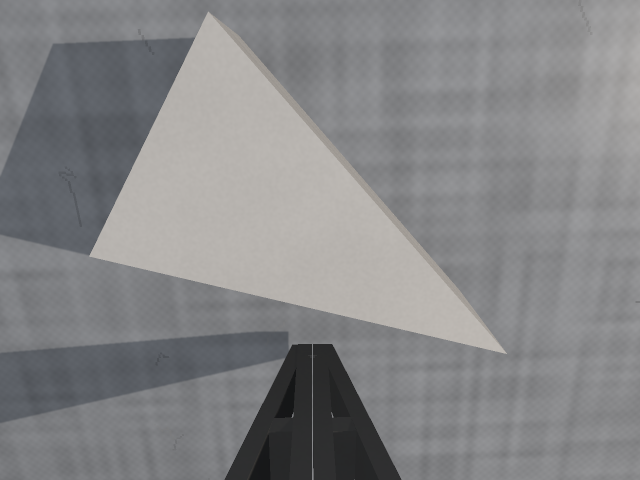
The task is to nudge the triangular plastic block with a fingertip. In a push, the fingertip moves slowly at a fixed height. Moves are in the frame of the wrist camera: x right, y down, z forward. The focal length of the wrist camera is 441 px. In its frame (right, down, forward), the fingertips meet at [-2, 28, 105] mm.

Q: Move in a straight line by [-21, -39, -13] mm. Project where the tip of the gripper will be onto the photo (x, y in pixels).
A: [211, 188]

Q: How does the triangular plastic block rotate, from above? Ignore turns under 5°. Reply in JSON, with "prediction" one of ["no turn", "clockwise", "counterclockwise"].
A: {"prediction": "clockwise"}
